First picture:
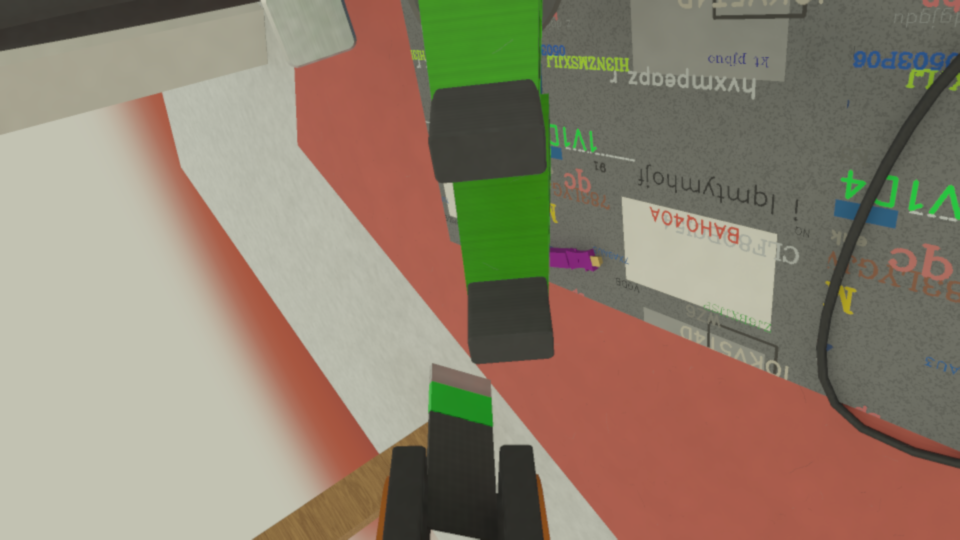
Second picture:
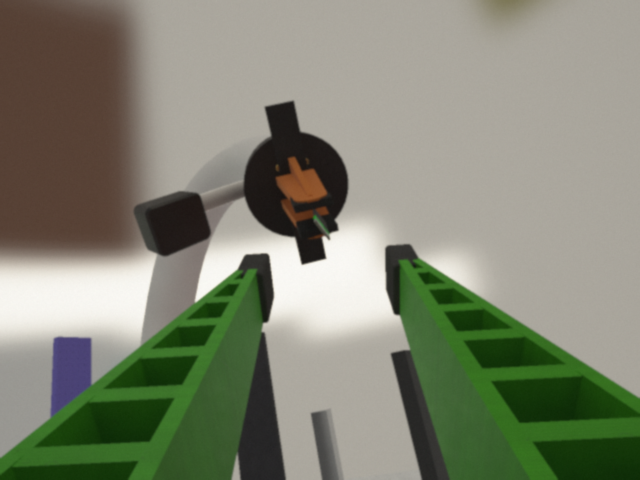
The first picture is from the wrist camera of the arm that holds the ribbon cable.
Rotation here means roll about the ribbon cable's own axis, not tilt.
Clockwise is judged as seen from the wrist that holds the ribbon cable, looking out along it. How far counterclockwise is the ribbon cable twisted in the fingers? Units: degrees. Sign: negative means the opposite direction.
-25.2

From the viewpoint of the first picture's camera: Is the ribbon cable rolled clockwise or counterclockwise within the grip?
Clockwise

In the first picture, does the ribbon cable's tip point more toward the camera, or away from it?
Away

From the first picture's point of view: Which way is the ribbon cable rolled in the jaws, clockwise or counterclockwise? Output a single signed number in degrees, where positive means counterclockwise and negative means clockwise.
-25.2
